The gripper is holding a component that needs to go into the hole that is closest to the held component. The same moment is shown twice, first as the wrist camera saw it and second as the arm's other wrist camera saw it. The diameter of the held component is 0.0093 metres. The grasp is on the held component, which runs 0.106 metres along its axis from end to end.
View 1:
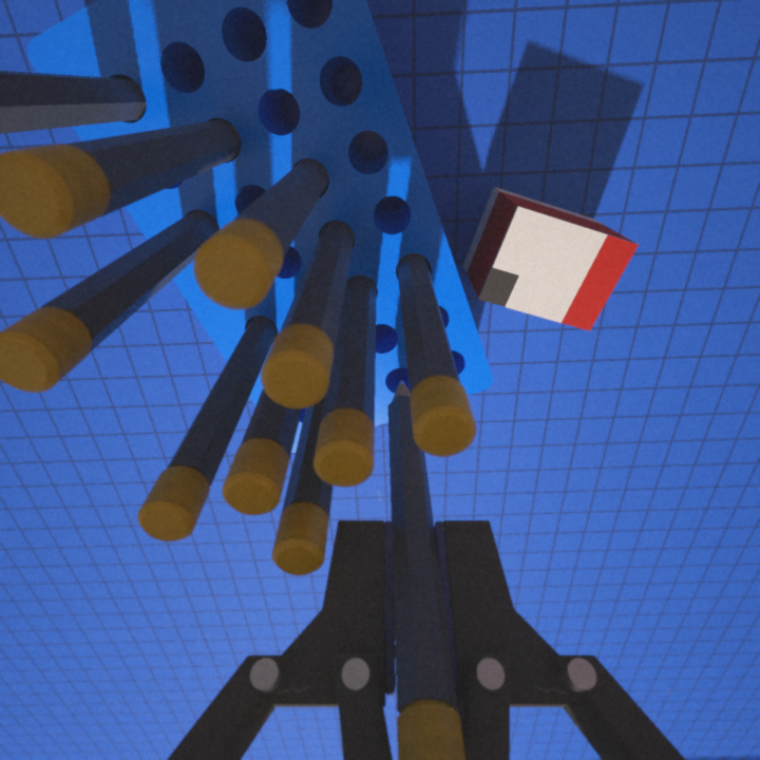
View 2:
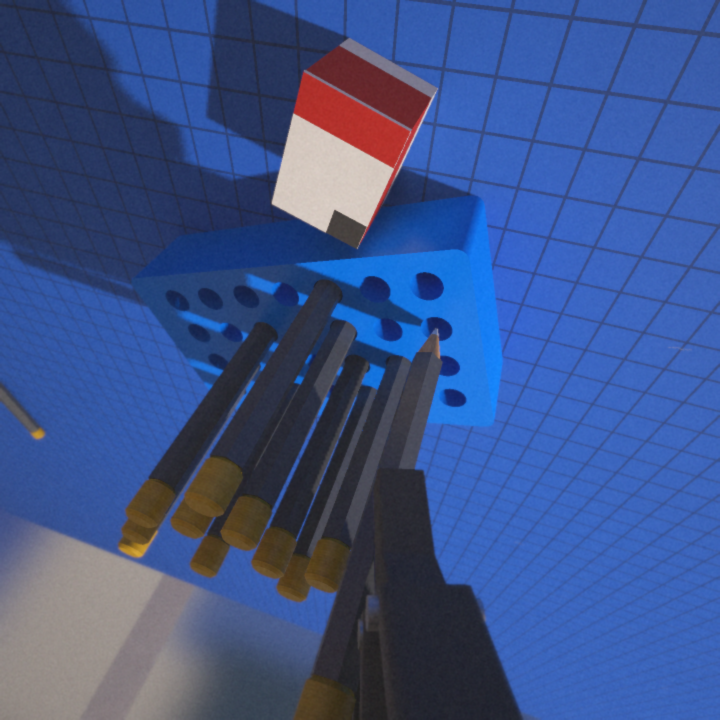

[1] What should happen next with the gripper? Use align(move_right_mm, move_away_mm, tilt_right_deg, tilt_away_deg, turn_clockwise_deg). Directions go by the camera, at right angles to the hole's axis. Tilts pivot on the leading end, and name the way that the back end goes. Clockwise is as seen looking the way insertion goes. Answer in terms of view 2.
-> align(0.0, 0.2, 0, 0, 0)
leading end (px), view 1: (401, 381)
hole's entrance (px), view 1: (400, 381)
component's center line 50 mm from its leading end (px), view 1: (410, 494)
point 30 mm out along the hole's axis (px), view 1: (405, 438)
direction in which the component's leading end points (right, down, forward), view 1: [0.00, -0.52, 0.86]
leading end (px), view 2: (436, 329)
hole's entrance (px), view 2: (436, 329)
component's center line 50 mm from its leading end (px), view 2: (396, 464)
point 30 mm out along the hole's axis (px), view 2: (414, 401)
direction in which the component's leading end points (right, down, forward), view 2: [0.30, -0.70, 0.65]
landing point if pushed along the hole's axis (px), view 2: (436, 328)
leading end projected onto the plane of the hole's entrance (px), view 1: (401, 381)
